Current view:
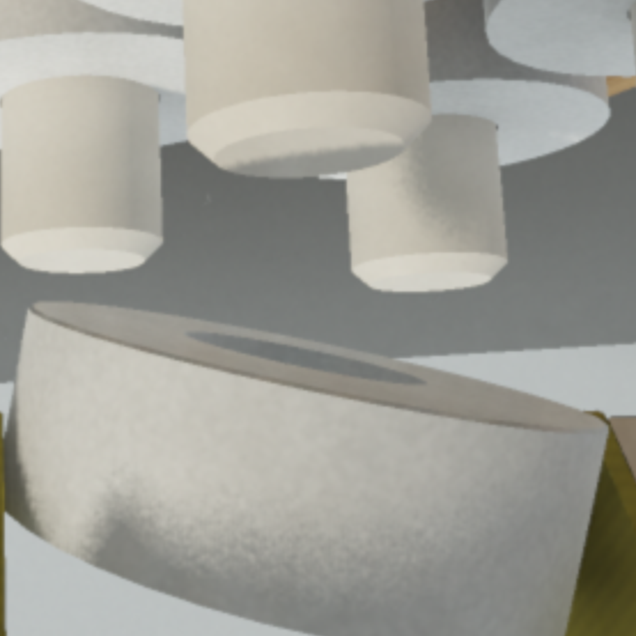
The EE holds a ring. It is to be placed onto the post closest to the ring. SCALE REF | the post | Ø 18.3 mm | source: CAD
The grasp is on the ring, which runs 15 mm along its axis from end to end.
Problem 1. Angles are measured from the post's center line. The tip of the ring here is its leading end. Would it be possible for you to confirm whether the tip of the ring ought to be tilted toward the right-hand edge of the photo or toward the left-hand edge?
It ought to be tilted toward the left-hand edge.
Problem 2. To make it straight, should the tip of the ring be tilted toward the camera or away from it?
The tip should be tilted 10° away from the camera.
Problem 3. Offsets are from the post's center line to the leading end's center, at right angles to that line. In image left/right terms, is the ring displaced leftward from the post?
Yes
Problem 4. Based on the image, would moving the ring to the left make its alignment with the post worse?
Yes
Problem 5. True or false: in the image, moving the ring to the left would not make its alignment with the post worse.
False
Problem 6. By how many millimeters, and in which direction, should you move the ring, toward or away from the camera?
4.0 mm toward the camera
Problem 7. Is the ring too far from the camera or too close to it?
Too far from the camera, by 4.0 mm.
